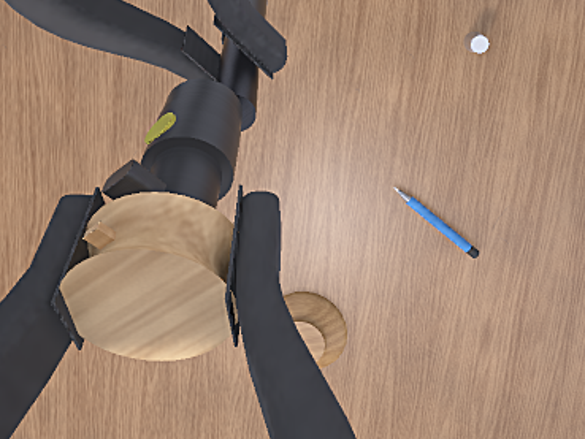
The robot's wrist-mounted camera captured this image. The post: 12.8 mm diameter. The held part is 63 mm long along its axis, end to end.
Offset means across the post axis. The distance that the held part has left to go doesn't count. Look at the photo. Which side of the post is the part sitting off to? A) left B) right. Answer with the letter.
A

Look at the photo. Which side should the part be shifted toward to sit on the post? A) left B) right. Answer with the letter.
B

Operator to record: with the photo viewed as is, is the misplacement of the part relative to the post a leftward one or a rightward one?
Leftward

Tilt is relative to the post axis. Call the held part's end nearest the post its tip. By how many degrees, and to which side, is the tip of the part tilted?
2° to the right

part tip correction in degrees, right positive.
-2

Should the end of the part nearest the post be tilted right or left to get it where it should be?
left
